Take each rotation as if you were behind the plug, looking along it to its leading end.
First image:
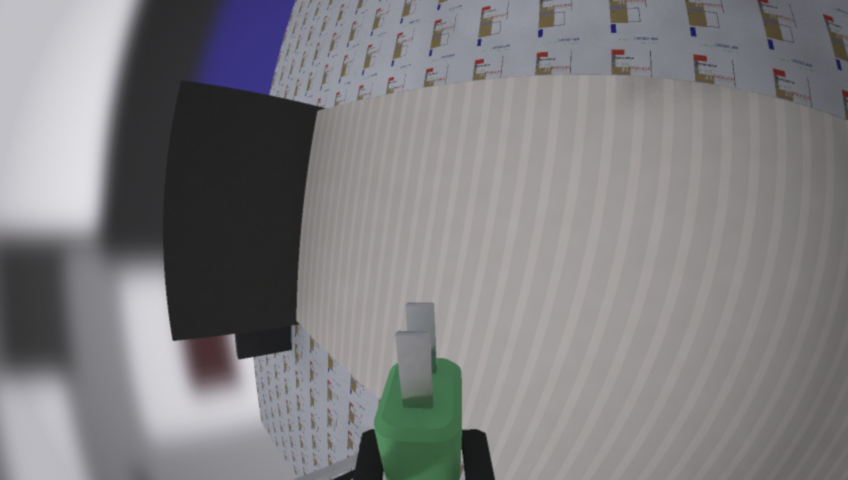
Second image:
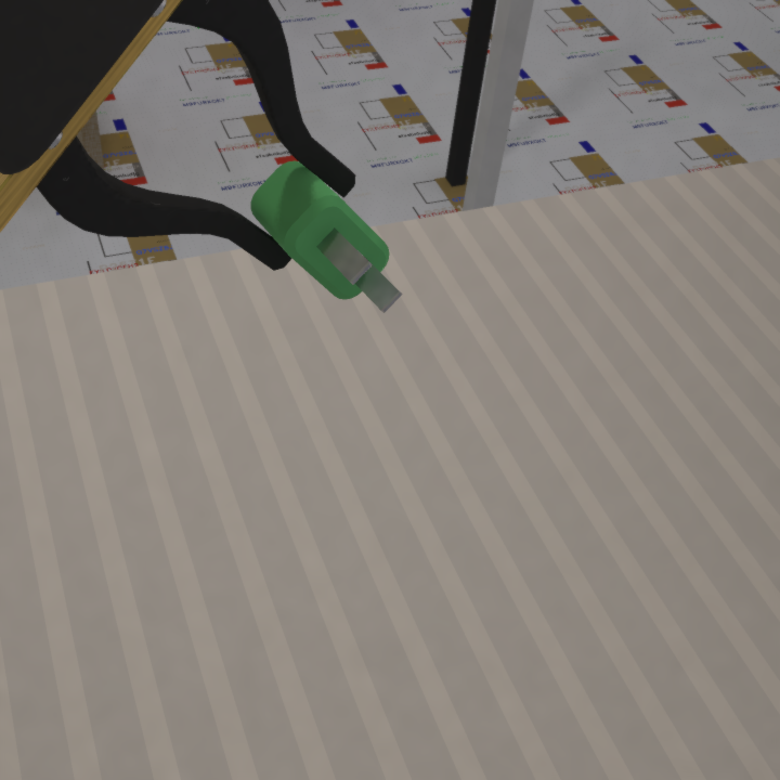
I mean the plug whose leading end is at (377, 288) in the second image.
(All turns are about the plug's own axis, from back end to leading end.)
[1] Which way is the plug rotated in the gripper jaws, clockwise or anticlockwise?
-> Anticlockwise
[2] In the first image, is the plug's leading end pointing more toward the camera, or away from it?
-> Toward
